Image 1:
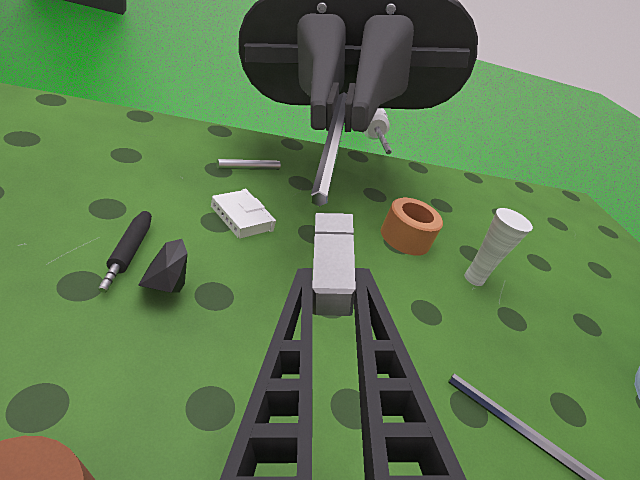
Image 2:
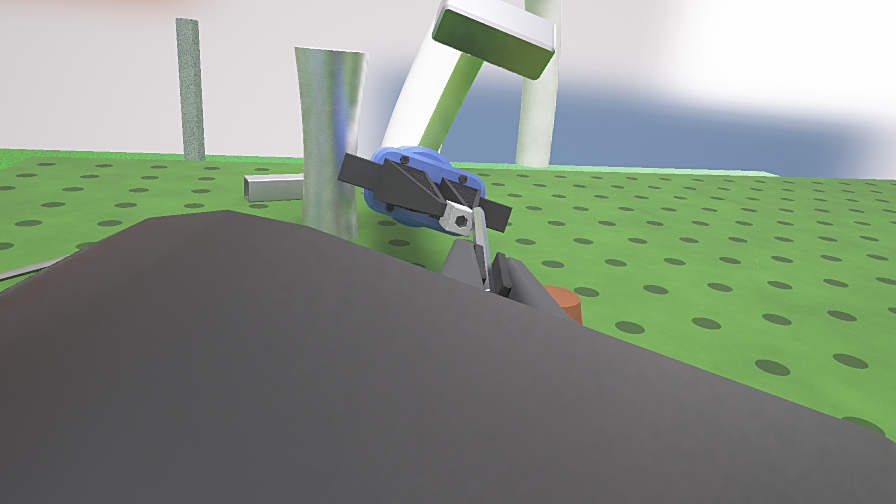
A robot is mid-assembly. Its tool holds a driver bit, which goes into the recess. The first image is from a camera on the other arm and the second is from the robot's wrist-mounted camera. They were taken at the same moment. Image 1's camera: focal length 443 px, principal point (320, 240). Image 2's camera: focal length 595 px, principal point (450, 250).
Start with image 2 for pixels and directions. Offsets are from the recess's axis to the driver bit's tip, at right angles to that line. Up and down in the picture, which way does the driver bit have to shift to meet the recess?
Down

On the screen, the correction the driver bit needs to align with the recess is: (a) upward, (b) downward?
(b) downward

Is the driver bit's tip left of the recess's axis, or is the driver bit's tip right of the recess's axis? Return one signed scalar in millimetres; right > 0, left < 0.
5.4

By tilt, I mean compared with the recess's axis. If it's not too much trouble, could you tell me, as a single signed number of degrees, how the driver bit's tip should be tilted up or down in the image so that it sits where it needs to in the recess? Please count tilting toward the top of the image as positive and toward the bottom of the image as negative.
-8.5°

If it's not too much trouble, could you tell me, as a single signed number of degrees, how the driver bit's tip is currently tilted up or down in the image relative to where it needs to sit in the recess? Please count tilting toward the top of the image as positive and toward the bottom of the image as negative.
+8.5°

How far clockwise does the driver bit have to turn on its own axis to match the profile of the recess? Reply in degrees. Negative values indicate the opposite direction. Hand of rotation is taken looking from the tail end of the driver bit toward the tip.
-1.7

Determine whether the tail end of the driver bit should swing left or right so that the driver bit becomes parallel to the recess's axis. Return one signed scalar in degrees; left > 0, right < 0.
-8.9

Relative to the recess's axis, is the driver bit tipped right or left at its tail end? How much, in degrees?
Left, 8.9 degrees
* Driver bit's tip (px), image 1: (318, 199)
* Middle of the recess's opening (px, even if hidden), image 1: (333, 226)
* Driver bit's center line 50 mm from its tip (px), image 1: (337, 125)
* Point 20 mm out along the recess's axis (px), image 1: (333, 176)
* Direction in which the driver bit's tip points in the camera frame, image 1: [-0.12, 0.58, -0.81]
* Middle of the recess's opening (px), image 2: (461, 221)
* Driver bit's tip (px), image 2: (477, 212)
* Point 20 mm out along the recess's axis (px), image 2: (470, 229)
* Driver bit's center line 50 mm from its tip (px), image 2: (482, 257)
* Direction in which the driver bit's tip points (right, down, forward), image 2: [0.02, -0.32, 0.95]
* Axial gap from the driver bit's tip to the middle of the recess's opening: 3.9 mm
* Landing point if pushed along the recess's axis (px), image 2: (475, 211)
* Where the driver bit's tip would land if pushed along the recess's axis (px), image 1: (318, 210)
